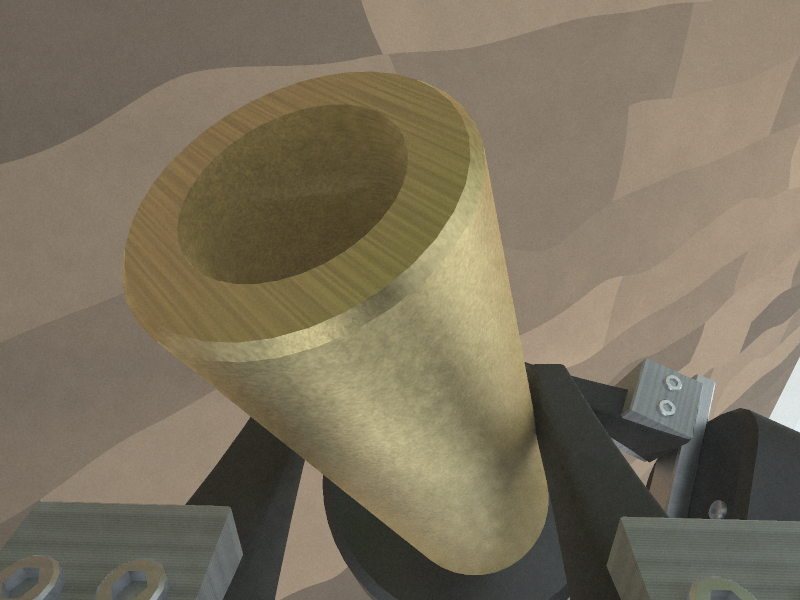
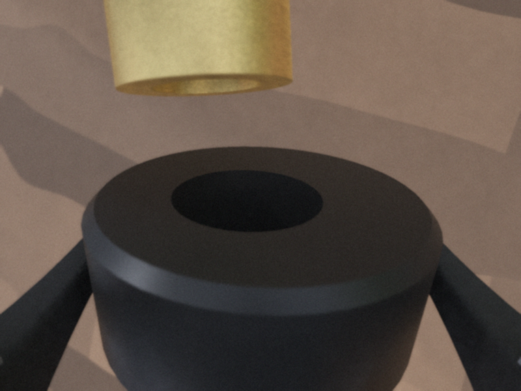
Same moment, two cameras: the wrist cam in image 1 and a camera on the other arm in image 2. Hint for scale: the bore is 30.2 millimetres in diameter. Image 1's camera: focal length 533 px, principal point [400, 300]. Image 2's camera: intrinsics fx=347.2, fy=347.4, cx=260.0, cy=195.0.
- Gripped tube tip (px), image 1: [471, 492]
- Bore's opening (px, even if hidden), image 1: [473, 485]
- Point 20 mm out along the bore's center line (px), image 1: [480, 457]
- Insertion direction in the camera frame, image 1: [0.03, 0.58, 0.81]
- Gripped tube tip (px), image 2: [207, 87]
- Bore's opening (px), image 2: [247, 194]
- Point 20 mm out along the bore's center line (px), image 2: [251, 92]
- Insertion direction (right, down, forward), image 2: [-0.05, 0.92, 0.40]
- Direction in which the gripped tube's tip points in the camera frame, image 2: [0.06, 0.98, 0.19]
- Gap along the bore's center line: 21 mm
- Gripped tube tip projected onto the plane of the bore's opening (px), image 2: [208, 195]
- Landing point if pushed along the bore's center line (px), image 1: [465, 518]
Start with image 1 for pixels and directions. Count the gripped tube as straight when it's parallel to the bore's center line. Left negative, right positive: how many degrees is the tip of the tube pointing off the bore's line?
13°
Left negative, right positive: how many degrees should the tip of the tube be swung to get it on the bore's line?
-13°
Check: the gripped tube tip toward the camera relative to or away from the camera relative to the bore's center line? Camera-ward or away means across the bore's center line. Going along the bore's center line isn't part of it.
Toward
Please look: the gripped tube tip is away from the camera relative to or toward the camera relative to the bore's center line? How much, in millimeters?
8 mm toward
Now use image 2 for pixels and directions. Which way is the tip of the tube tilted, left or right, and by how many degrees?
Right, 5 degrees
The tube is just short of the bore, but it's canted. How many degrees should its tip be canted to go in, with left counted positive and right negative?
+5°
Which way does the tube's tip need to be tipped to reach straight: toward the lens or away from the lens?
Away from the lens, by 13°.
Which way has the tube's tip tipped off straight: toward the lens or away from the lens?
Toward the lens, by 13°.
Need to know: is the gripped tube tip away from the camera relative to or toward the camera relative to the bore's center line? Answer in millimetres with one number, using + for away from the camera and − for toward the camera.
-1
